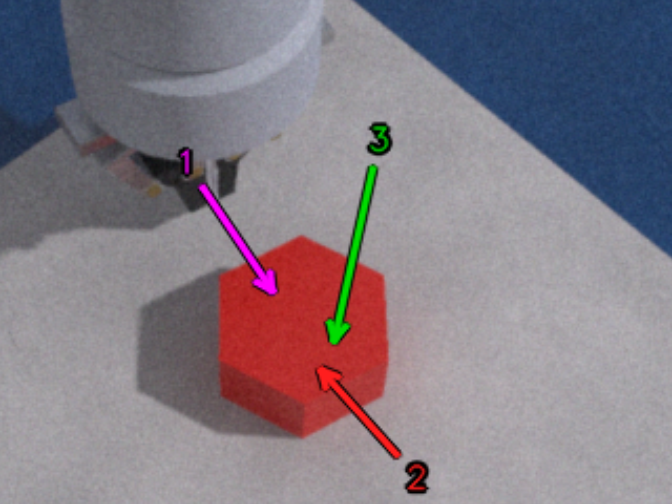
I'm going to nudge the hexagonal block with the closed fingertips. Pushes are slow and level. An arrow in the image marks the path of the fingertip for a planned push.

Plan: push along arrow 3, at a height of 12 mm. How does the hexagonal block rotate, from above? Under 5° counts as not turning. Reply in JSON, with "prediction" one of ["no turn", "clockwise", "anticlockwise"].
{"prediction": "clockwise"}
